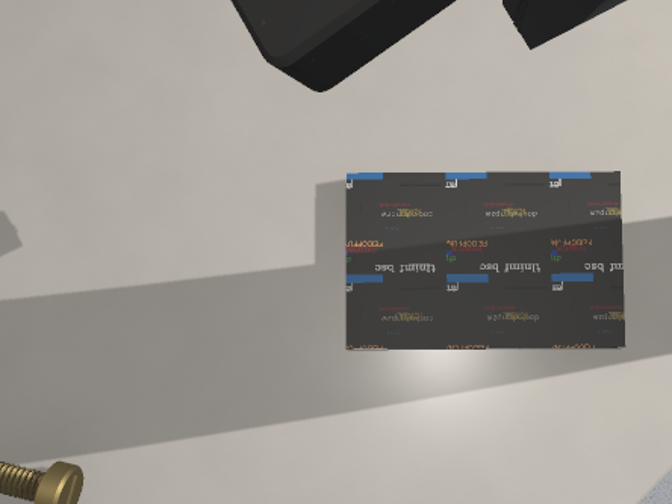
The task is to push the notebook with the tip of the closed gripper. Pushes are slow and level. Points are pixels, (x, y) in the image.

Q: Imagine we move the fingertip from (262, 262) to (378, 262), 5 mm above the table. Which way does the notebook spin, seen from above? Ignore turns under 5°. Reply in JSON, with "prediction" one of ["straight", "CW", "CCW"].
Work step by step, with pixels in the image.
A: In the image, it goes mostly right.
The center of mass is at (483, 261).
The push's line passes through the center of mass.
Pushing right, through the center of mass, slides it with almost no turn.
Answer: {"prediction": "straight"}
